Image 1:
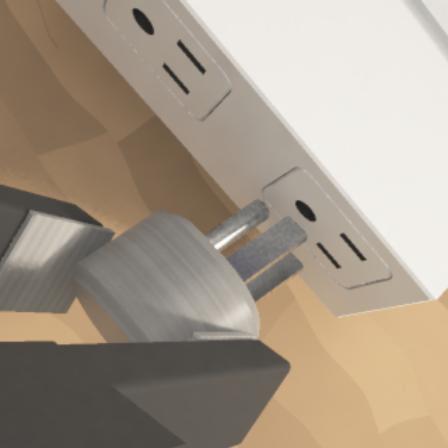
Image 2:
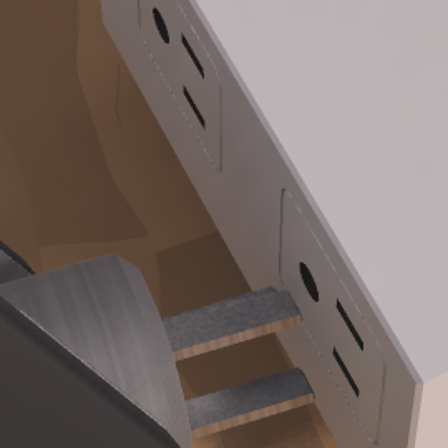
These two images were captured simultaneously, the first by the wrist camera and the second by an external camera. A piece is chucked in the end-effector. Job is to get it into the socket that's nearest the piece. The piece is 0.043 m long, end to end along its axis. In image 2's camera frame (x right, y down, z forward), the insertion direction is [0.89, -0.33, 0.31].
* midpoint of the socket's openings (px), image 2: (329, 317)
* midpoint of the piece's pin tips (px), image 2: (291, 324)
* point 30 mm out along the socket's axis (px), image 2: (120, 411)
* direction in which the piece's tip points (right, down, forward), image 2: [0.95, -0.23, 0.22]
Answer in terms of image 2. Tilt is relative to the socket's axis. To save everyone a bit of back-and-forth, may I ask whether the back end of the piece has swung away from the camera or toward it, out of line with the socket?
Away
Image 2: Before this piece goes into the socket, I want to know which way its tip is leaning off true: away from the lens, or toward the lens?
Toward the lens
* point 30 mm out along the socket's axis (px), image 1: (223, 332)
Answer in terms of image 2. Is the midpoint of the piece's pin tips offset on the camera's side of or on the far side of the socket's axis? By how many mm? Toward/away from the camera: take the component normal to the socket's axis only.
11.4 mm to the far side
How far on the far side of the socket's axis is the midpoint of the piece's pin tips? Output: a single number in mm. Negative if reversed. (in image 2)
11.4
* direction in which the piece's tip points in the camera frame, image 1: [0.74, -0.59, 0.31]
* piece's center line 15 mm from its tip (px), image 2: (185, 355)
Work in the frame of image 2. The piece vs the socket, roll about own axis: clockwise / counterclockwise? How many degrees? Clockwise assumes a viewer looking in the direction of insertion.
27 deg counterclockwise
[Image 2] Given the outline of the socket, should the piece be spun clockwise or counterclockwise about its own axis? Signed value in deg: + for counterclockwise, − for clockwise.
-27
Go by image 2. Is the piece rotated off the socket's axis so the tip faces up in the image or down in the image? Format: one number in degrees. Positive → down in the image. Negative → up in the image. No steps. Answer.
7
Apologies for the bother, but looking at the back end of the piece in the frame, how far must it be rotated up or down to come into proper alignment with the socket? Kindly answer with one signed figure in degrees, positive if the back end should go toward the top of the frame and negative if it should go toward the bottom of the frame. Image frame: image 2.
-7°
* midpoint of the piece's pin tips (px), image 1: (281, 226)
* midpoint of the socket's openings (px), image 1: (324, 232)
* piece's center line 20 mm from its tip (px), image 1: (207, 278)
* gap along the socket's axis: 2.4 mm
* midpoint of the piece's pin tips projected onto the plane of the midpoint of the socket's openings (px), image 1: (289, 219)
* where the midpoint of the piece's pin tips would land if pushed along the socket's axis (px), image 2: (306, 317)
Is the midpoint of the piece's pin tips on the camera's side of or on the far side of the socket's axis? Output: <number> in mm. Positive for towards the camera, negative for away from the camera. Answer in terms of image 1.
-8.9
